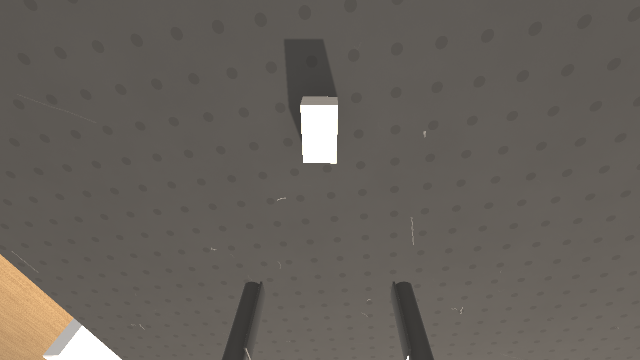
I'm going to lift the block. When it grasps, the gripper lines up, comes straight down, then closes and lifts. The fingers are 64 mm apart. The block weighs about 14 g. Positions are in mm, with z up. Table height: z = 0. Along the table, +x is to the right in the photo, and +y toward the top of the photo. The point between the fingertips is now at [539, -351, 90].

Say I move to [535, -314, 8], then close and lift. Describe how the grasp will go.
It's held firmly, and lifts cleanly.

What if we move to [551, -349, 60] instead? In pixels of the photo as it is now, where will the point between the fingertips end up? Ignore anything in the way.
[347, 241]

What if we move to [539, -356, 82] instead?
[327, 282]
